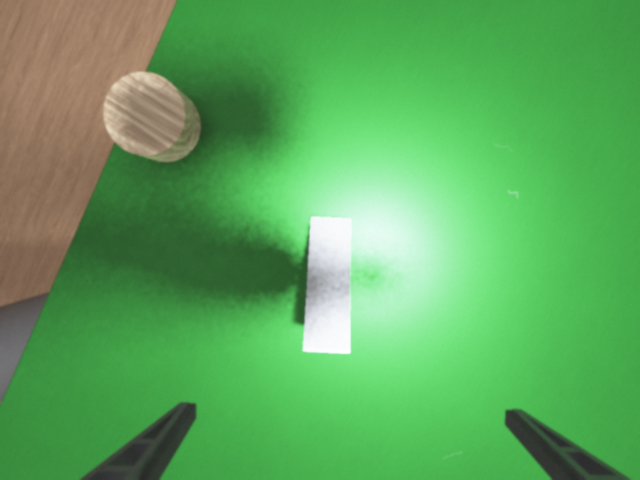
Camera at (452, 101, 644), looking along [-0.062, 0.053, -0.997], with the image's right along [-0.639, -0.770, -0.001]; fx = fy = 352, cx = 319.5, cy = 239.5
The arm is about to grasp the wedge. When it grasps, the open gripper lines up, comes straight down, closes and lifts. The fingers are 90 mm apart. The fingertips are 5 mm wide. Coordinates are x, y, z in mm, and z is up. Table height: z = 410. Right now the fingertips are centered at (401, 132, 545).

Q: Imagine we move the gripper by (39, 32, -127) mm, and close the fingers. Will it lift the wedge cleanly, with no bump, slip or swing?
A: No
